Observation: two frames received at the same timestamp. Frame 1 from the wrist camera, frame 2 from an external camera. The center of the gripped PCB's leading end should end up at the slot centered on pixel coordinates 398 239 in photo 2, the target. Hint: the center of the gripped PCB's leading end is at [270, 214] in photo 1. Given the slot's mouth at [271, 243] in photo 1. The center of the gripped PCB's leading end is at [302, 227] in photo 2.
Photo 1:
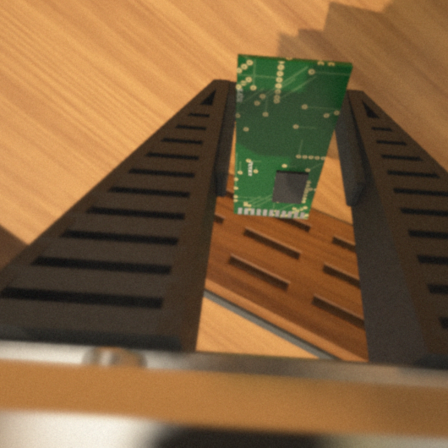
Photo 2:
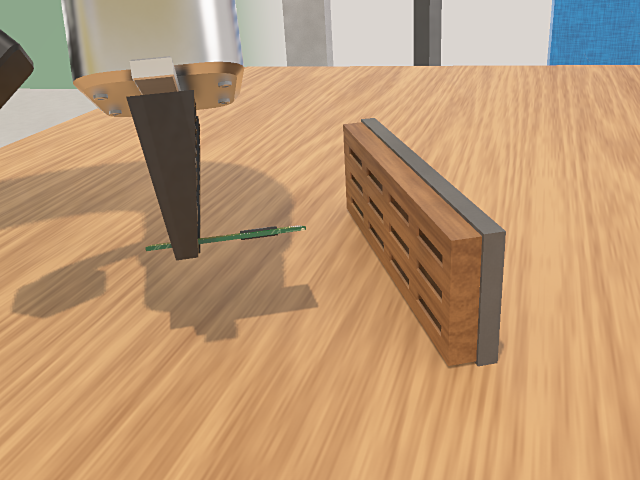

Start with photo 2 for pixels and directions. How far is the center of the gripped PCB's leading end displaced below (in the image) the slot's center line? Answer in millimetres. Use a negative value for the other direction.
-10

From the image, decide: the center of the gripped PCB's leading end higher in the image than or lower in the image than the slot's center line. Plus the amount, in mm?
Higher, 10 mm

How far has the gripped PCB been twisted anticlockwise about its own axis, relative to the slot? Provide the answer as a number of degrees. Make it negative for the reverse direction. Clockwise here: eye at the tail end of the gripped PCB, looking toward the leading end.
+22

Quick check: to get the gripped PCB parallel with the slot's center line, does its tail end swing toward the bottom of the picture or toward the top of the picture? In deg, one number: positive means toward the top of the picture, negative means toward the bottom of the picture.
0

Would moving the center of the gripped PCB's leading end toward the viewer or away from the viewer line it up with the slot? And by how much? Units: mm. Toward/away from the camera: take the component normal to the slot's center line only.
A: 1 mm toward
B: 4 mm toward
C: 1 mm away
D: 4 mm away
D

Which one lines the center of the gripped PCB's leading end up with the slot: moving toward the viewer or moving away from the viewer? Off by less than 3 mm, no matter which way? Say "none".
Away

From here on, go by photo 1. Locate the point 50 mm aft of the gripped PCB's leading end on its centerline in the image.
[289, 97]

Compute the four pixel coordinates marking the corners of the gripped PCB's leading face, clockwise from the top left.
[234, 209], [307, 215], [307, 219], [233, 214]

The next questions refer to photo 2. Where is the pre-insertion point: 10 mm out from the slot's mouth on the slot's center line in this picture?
[375, 243]

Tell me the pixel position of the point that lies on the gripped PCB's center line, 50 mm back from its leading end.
[176, 244]

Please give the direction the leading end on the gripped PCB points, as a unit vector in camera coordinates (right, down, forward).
[0.98, -0.13, 0.15]

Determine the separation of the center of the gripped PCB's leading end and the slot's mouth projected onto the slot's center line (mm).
40 mm

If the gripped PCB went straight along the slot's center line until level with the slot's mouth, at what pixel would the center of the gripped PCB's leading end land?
[397, 214]

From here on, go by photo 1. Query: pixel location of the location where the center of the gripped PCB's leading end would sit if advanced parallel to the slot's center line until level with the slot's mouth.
[262, 266]
